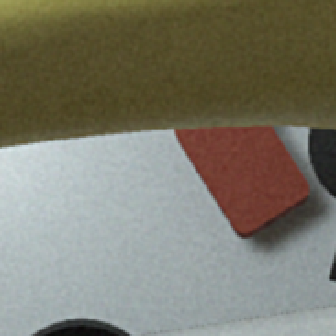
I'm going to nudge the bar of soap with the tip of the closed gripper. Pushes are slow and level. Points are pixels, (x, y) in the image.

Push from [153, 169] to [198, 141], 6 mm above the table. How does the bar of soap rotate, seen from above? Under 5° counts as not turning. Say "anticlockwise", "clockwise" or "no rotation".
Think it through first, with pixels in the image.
In the image, it goes mostly right.
The center of mass is at [242, 162].
The push's line passes above the center of mass.
Pushing right, above the center of mass, turns it clockwise.
Answer: clockwise
